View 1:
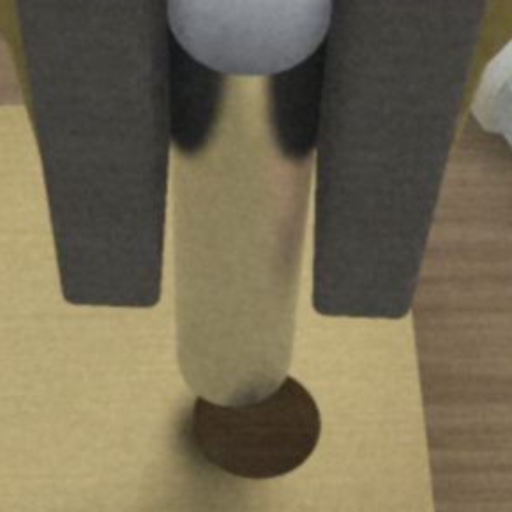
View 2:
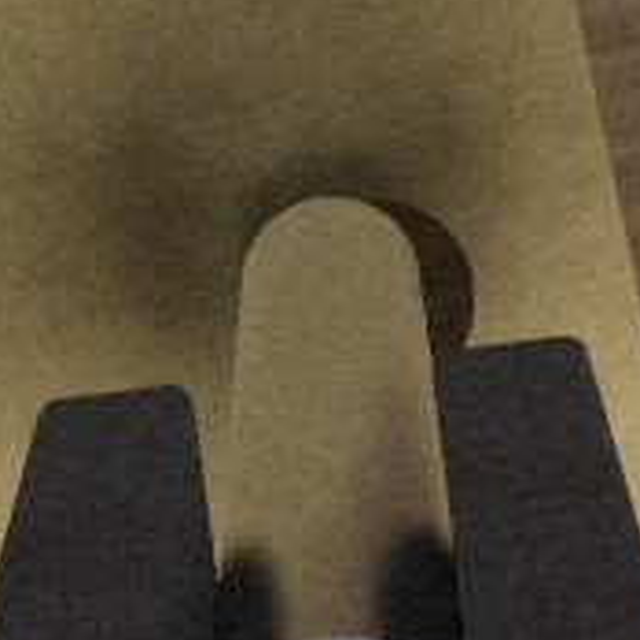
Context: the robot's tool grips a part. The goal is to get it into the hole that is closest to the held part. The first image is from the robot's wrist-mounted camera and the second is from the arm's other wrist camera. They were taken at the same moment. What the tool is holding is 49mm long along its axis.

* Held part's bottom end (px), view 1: [234, 353]
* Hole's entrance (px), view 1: [256, 421]
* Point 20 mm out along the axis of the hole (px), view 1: [275, 293]
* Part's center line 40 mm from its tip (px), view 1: [245, 88]
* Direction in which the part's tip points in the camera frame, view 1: [-0.02, 0.37, 0.93]
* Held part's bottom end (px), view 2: [331, 284]
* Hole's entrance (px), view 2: [376, 299]
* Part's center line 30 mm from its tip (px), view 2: [336, 530]
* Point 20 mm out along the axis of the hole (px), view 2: [396, 391]
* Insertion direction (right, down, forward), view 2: [-0.03, 0.01, 1.00]
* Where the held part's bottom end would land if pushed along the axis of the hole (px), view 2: [327, 258]
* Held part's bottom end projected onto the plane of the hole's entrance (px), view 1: [229, 393]
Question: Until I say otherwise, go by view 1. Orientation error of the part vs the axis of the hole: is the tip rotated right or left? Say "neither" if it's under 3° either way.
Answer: neither
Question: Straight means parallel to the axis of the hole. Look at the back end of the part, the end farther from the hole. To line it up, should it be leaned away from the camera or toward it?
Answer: Away
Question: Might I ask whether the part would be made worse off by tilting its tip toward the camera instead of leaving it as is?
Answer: No
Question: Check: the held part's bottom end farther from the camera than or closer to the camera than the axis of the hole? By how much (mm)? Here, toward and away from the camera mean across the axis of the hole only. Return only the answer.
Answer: Farther, 2 mm
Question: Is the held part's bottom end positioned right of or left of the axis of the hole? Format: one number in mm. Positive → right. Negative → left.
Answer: -3
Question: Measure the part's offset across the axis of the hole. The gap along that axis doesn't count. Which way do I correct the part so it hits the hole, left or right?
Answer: right
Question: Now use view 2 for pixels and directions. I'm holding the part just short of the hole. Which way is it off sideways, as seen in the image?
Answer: Left.
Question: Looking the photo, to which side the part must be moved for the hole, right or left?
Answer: Right
